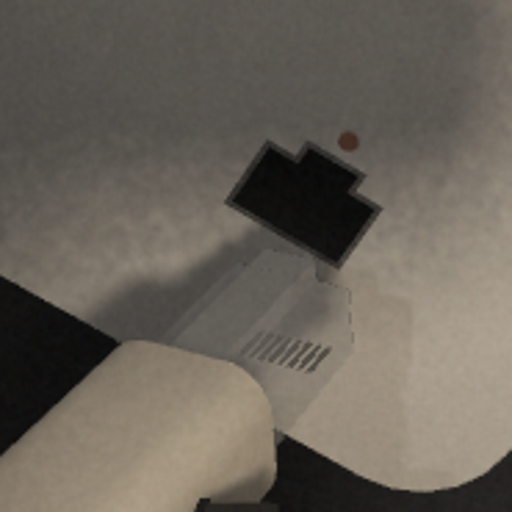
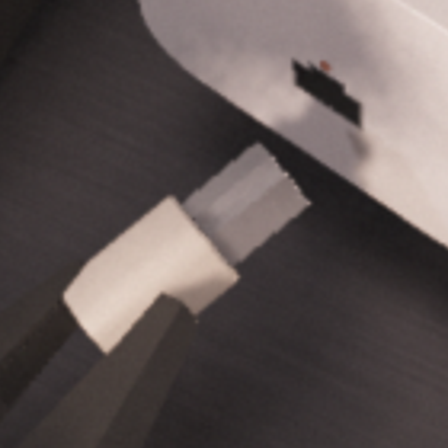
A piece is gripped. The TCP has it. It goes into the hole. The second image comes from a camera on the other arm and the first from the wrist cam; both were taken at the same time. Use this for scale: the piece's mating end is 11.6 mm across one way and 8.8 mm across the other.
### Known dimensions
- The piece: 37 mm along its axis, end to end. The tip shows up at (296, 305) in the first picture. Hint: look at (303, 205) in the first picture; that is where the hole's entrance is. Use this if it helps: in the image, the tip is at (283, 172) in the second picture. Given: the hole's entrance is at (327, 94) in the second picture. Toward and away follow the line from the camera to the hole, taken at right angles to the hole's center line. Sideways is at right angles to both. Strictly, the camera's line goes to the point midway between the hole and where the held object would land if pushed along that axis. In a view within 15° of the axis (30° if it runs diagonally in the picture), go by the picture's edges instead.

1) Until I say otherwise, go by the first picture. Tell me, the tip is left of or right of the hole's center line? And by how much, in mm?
2.8 mm right

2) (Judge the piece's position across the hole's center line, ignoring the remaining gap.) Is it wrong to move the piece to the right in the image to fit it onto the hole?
Yes

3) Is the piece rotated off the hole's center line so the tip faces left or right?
Right

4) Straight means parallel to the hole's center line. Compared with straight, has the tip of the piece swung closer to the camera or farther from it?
closer

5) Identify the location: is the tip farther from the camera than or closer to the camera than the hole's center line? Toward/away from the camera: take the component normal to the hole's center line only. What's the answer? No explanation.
Farther

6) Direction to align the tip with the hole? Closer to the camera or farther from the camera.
Closer

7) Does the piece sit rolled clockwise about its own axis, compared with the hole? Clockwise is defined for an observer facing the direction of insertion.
No

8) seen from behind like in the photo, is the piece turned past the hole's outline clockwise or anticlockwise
anticlockwise
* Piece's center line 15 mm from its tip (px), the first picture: (196, 413)
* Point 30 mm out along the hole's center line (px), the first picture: (222, 400)
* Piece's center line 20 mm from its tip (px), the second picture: (179, 257)
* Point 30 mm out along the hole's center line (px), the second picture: (203, 236)
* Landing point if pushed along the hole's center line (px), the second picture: (342, 104)
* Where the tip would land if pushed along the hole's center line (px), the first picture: (327, 221)

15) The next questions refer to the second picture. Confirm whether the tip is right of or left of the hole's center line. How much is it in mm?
2.8 mm right
